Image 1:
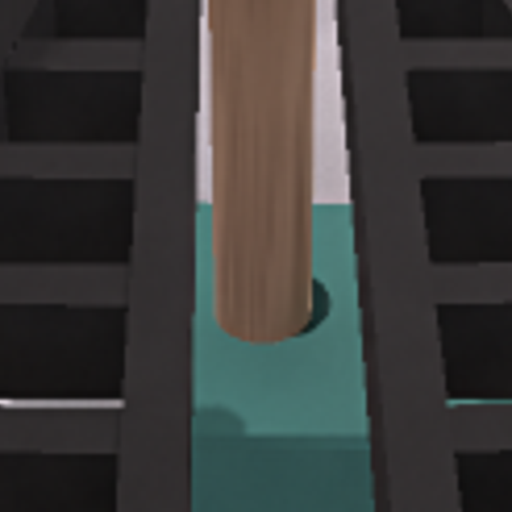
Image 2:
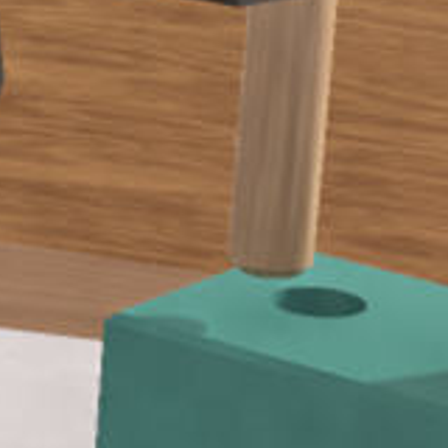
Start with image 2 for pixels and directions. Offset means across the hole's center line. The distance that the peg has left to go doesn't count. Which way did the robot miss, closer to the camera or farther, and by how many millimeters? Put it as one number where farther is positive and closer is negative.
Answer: -6.2 mm

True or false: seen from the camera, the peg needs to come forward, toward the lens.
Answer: False

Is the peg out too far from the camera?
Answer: No

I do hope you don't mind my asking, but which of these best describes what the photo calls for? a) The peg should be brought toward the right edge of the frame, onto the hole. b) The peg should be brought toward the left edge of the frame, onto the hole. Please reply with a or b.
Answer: a

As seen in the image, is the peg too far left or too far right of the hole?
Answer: Too far left

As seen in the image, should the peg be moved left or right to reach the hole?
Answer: Right
